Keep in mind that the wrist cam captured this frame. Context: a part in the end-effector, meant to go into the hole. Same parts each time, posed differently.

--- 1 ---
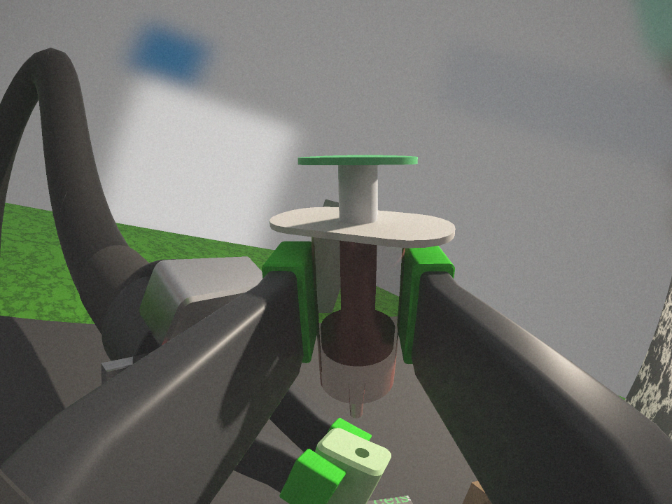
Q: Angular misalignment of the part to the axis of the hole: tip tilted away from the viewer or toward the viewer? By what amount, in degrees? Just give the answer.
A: Away, 19 degrees

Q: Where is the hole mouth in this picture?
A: [362, 452]

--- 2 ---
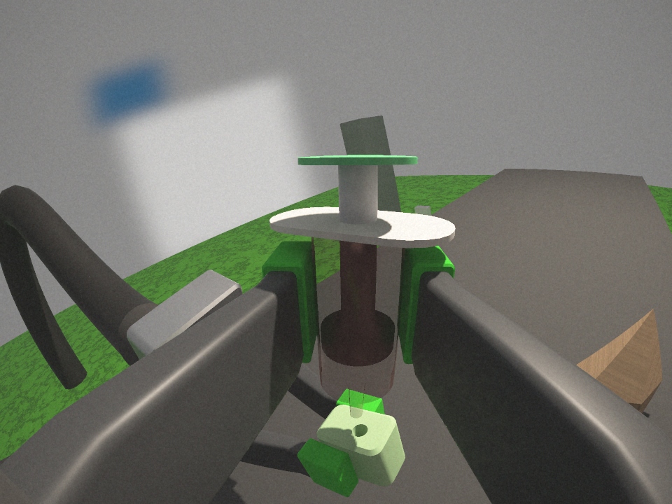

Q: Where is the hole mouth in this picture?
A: [359, 430]

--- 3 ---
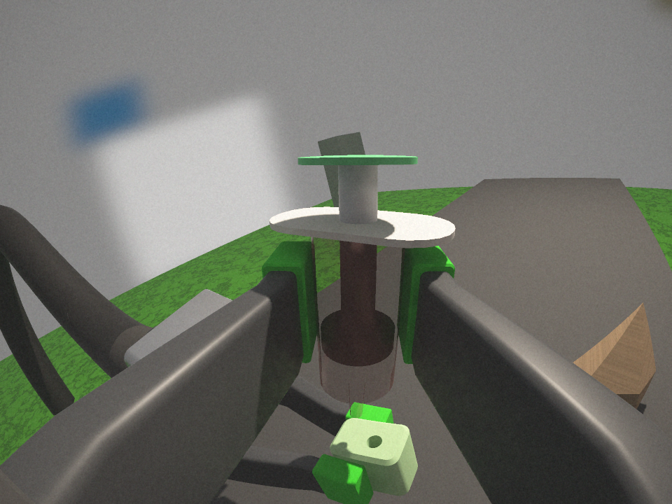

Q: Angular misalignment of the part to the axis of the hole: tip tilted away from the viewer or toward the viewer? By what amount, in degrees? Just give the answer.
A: Away, 5 degrees

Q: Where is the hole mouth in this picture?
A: [374, 441]

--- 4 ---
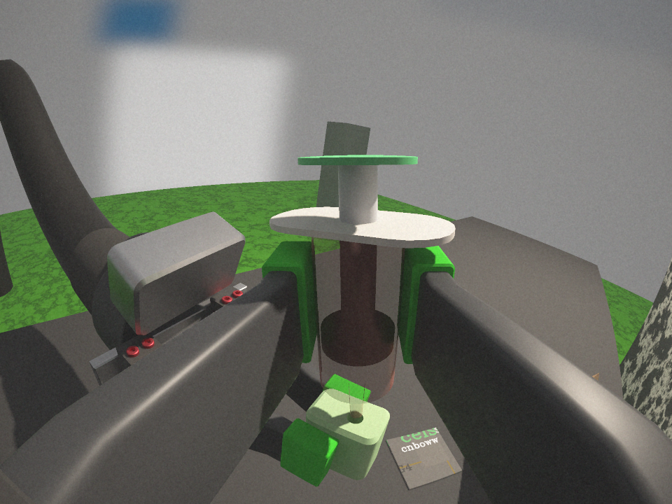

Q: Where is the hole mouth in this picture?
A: [355, 417]

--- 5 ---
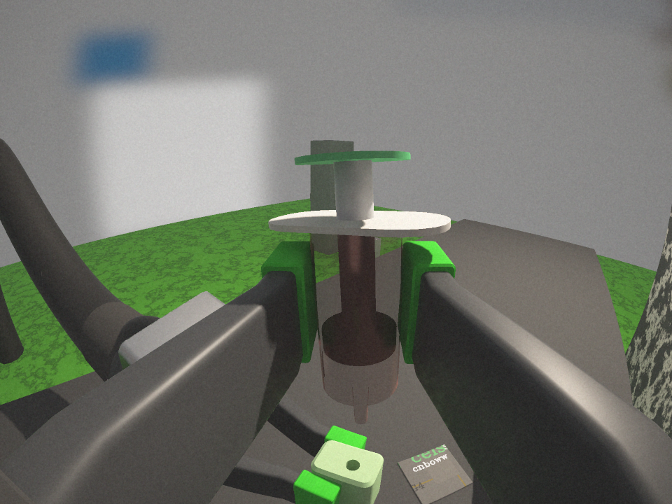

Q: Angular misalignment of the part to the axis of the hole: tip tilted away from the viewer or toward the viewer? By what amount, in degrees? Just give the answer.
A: Toward, 2 degrees

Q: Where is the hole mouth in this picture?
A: [352, 465]
